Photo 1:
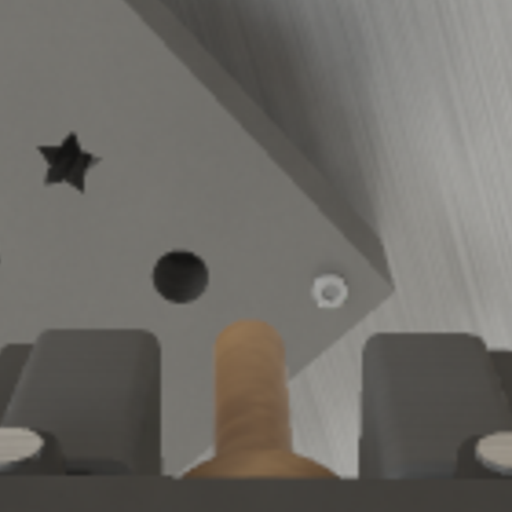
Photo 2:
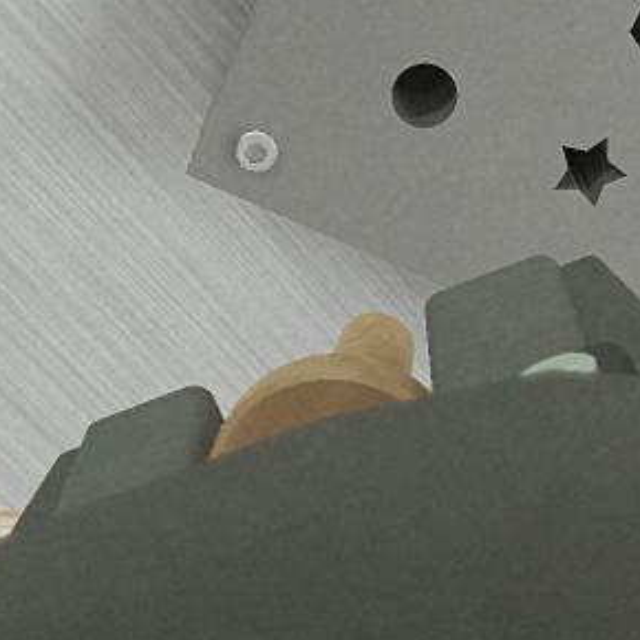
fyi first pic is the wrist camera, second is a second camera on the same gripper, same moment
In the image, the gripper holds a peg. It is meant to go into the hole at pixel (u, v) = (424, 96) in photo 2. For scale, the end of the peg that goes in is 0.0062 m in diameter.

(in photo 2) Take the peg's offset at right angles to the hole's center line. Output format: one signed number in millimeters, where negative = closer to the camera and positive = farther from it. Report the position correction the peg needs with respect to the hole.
-9.3
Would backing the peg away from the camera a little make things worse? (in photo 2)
Yes
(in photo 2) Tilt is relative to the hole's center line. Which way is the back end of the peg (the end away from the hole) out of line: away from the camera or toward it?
Toward it
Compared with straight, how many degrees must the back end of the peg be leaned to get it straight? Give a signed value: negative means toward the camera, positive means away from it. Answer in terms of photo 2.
+8°
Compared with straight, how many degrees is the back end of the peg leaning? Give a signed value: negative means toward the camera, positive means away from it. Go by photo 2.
-8°
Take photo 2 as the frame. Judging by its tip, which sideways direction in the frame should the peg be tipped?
Left
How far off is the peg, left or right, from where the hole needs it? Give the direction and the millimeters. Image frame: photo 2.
6.0 mm left
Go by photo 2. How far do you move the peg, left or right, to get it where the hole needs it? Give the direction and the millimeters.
6.0 mm right
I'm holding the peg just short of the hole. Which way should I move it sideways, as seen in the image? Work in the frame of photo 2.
Right.
